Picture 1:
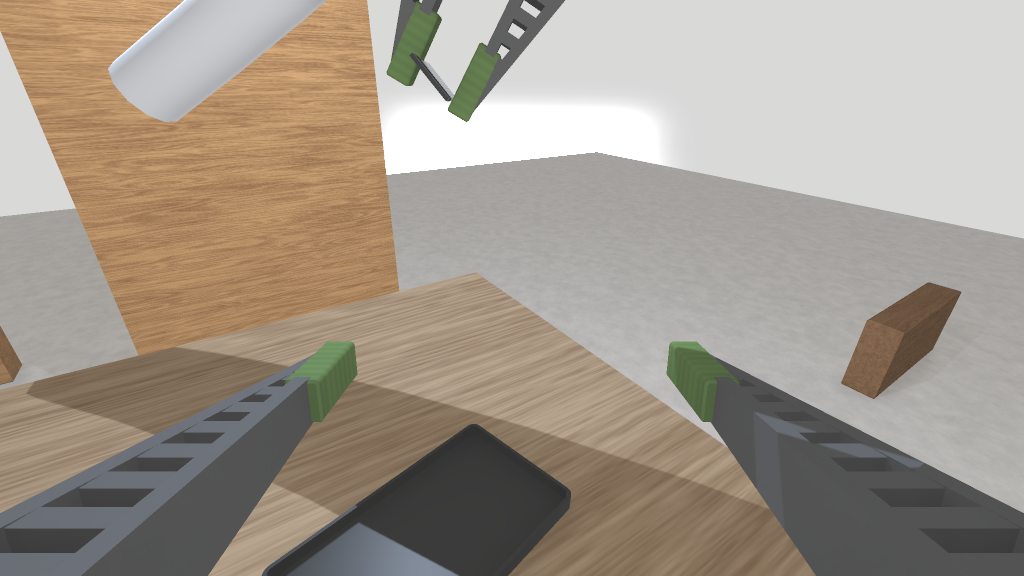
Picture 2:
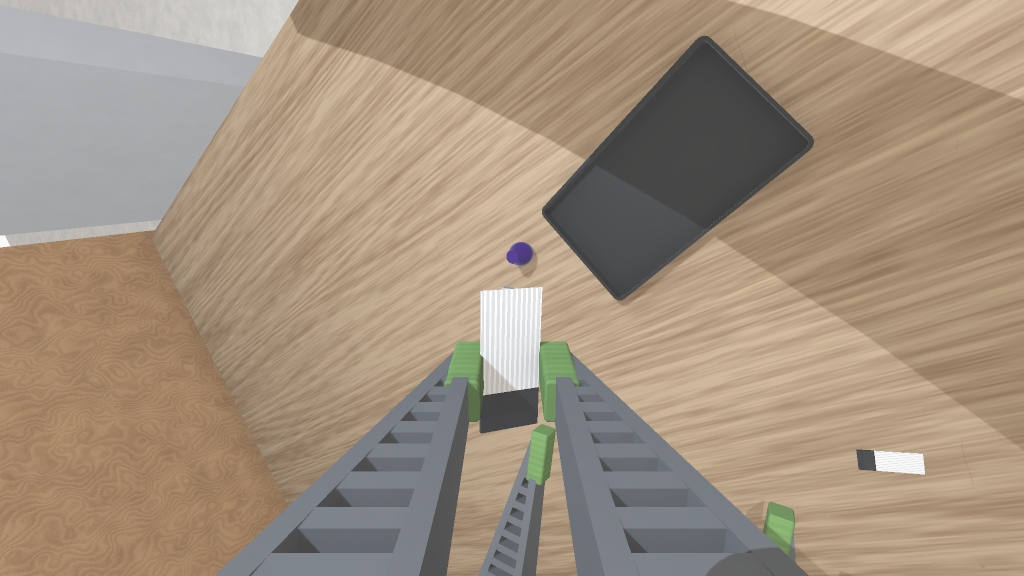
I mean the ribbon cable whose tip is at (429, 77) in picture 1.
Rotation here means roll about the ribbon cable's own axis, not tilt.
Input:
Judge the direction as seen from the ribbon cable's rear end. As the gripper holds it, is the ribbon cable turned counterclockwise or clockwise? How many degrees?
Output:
21° counterclockwise
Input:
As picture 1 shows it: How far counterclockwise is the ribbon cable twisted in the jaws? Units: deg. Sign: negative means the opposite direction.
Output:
-21
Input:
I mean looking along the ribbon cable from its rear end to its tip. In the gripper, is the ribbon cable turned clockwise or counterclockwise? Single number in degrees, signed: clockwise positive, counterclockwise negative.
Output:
-21
